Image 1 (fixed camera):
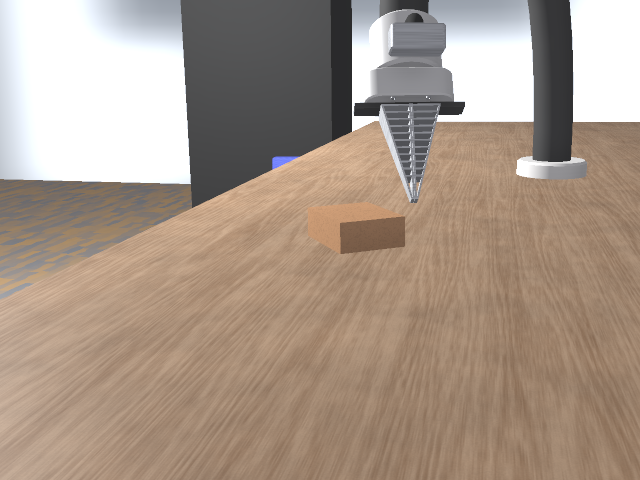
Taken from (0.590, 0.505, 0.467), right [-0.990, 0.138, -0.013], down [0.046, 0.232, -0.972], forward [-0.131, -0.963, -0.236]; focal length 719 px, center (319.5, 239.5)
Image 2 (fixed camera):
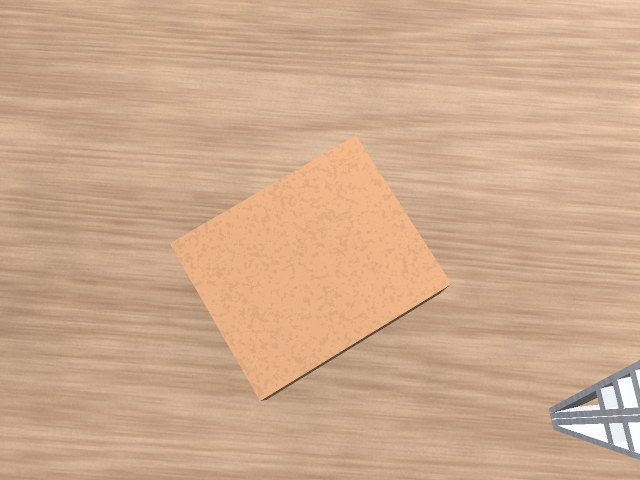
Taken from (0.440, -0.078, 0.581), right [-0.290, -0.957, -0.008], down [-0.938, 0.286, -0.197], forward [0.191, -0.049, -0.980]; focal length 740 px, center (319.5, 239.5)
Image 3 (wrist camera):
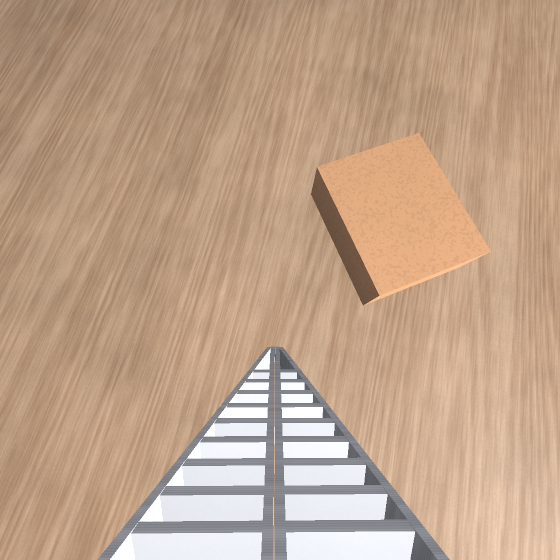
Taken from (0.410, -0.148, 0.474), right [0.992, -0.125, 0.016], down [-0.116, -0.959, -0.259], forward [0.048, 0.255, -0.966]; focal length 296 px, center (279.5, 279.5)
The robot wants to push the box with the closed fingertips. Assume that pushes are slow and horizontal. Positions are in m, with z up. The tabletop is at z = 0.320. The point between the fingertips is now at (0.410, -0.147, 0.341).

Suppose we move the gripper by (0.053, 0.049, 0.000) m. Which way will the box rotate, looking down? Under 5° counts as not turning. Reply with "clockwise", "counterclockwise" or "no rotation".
no rotation
